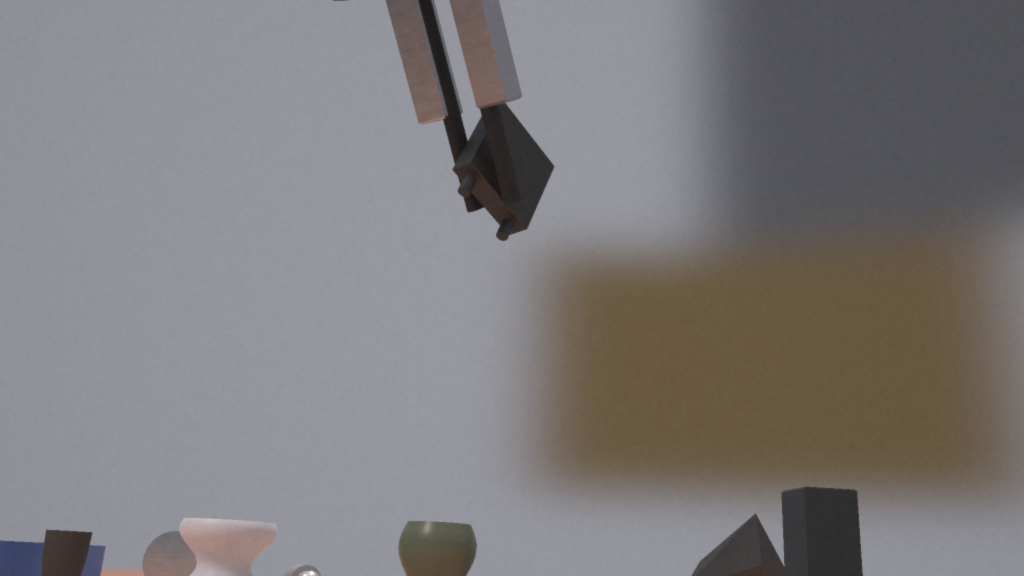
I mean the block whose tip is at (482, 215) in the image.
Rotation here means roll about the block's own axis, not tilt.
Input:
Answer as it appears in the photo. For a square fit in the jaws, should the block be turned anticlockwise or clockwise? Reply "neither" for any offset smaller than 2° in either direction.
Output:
clockwise
